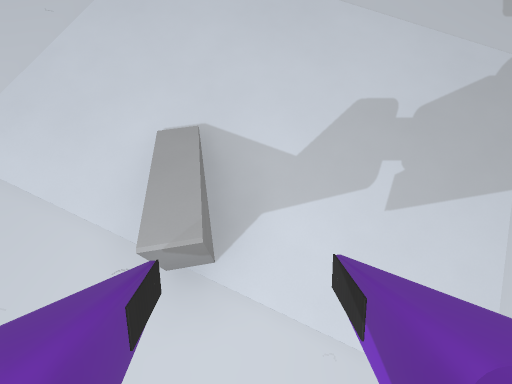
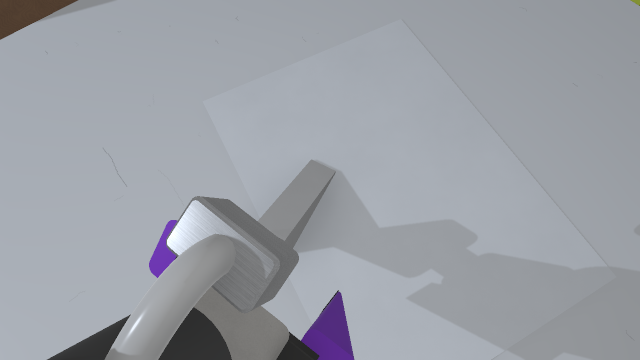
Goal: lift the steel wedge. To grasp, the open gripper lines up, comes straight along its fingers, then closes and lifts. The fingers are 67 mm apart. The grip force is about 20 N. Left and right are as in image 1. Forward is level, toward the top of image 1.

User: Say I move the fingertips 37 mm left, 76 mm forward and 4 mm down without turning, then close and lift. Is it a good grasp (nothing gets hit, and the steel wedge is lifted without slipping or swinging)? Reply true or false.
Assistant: false

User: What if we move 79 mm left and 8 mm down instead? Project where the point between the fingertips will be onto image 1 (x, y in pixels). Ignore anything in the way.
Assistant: (54, 275)

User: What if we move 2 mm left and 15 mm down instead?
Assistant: (242, 278)

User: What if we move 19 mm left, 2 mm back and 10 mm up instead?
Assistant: (194, 274)

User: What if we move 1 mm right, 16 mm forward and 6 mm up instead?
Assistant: (250, 228)

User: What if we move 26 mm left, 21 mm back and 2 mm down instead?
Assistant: (176, 333)

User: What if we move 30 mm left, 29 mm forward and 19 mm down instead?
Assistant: (186, 217)

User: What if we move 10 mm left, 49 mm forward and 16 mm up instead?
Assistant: (223, 144)
